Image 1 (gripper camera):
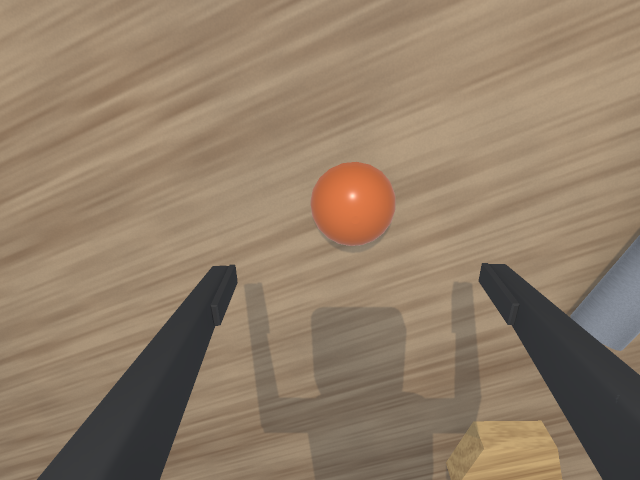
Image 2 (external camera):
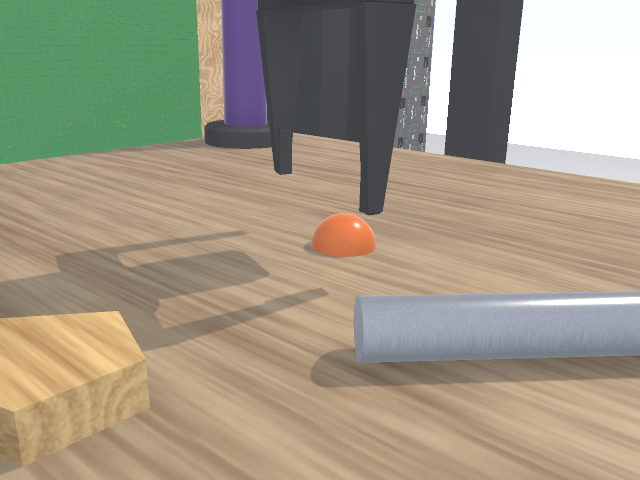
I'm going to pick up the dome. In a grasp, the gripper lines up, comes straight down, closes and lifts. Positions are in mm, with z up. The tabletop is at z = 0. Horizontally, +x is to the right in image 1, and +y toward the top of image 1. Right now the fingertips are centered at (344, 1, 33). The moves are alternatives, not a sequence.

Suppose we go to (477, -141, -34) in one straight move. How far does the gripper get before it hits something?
About 102 mm

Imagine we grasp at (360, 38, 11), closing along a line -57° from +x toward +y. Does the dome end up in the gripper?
No
